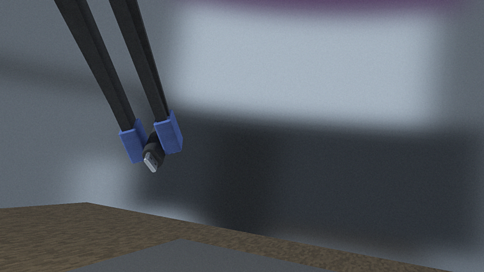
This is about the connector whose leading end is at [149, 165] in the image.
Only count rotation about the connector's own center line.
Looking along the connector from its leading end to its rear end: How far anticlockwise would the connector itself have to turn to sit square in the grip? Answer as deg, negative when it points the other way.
-15
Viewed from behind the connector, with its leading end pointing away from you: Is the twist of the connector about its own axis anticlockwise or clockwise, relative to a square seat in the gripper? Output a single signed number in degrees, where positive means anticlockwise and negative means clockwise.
-15
